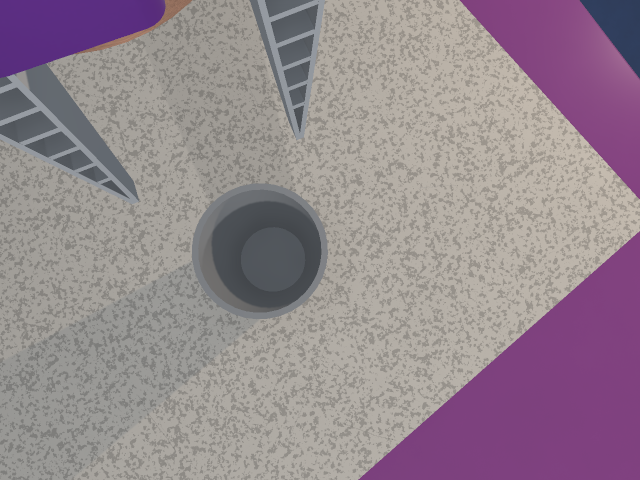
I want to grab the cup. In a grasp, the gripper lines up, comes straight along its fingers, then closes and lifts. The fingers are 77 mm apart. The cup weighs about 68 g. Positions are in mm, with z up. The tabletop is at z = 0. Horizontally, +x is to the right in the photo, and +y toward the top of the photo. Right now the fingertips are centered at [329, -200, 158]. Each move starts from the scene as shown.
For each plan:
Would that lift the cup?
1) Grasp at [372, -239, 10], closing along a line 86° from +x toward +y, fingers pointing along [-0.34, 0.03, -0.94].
No
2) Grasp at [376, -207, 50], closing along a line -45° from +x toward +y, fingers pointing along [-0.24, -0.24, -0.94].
No
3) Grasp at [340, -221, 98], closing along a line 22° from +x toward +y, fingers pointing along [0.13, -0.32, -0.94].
Yes
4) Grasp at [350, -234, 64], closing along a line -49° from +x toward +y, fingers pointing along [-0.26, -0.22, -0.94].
Yes
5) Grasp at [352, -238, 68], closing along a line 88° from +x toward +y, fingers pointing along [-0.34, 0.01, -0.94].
Yes
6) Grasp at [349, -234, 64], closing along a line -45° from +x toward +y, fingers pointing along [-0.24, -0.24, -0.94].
Yes
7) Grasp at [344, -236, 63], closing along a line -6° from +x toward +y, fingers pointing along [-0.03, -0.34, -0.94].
Yes
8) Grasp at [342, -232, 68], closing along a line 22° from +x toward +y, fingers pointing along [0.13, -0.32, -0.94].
Yes
